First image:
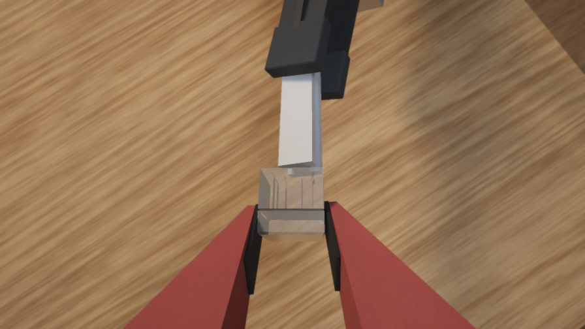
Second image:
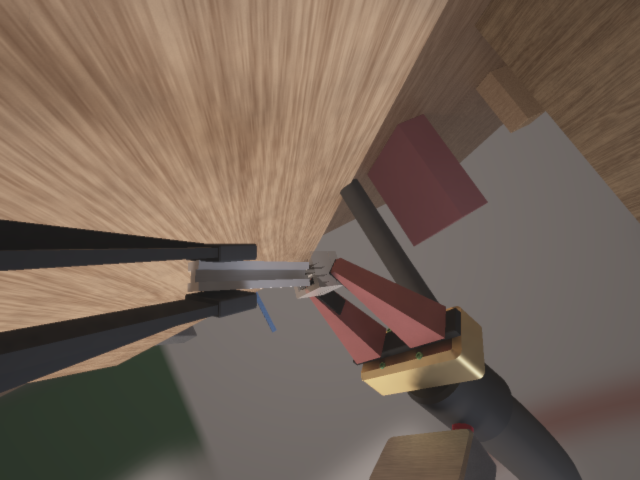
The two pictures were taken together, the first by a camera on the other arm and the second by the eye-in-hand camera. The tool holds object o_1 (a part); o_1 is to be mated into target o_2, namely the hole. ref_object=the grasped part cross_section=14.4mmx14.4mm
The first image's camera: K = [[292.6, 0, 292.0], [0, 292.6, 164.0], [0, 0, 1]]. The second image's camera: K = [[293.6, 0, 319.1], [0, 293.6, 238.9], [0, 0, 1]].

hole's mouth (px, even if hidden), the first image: (294, 177)
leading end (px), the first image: (301, 170)
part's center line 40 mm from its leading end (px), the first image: (302, 91)
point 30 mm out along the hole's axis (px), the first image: (295, 114)
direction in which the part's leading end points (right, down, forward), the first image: [-0.02, 0.92, -0.40]
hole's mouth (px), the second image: (303, 275)
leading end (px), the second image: (301, 274)
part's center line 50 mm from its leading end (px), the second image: (227, 275)
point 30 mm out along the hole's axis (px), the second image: (263, 278)
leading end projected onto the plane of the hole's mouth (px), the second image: (305, 274)
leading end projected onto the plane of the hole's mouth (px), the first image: (301, 177)

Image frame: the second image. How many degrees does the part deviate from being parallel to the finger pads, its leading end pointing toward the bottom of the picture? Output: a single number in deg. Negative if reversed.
4

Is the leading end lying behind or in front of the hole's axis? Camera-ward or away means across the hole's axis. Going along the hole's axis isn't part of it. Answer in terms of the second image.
in front

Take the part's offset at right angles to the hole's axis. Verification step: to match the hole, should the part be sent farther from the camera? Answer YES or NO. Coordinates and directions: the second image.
YES

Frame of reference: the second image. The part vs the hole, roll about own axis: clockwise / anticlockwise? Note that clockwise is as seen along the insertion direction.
clockwise

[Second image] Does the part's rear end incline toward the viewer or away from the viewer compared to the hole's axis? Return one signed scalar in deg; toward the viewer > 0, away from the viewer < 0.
-1

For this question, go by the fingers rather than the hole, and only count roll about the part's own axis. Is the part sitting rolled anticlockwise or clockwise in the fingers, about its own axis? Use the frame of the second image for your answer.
anticlockwise

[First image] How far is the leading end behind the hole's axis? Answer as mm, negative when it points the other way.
0
